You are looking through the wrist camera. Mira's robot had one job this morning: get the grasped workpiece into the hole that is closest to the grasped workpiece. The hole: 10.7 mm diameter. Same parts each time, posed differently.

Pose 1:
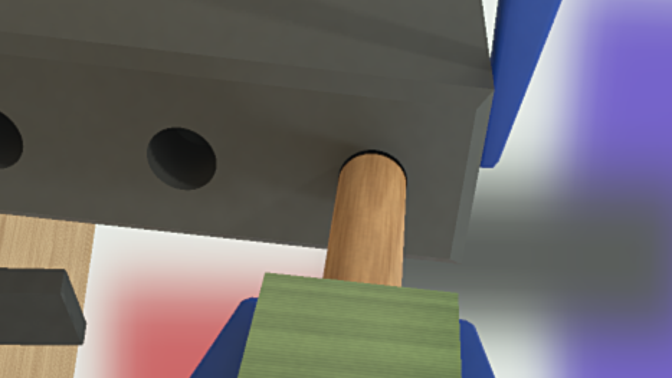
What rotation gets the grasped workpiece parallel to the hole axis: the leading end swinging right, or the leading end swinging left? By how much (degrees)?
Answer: 0°
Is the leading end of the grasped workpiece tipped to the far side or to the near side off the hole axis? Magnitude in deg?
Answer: 0°

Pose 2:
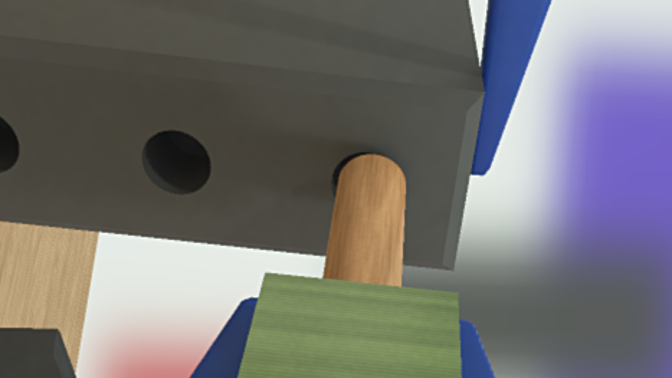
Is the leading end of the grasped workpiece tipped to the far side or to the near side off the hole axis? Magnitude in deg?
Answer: near side, 4°
